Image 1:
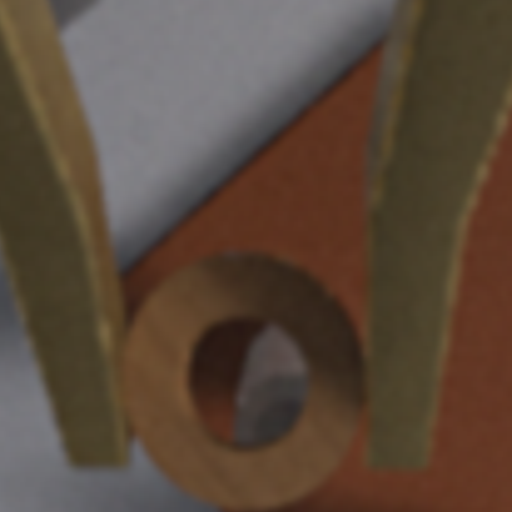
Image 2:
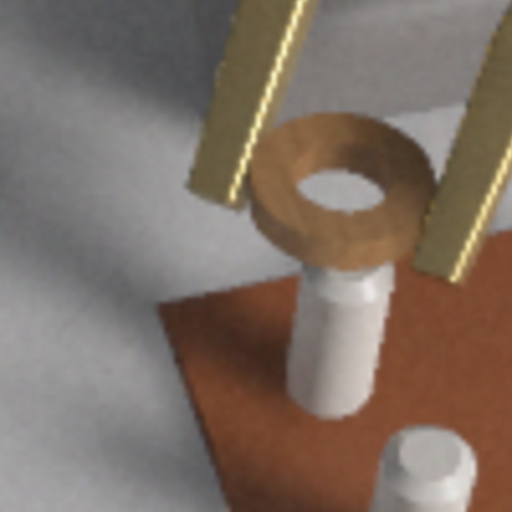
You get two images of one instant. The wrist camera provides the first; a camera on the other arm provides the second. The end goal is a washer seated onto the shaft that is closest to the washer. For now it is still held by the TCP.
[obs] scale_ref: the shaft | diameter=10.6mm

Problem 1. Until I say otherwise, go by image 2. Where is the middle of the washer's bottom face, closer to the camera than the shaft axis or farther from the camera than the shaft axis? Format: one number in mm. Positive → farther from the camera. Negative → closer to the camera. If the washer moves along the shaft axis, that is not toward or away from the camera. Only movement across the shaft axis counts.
6.2
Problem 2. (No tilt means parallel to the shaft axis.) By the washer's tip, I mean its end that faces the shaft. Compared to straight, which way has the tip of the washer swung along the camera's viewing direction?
Toward the camera
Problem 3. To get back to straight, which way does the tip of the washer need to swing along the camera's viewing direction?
Away from the camera
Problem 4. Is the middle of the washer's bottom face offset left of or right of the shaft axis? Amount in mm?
2.3 mm left
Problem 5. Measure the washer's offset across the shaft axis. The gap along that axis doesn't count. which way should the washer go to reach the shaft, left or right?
right
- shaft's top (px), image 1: [289, 436]
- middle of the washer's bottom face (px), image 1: [248, 378]
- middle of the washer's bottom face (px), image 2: [339, 205]
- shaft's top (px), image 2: [350, 258]
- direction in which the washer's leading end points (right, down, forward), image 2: [-0.04, 0.61, 0.79]
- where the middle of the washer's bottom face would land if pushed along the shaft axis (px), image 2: [337, 213]
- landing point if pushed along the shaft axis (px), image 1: [249, 374]
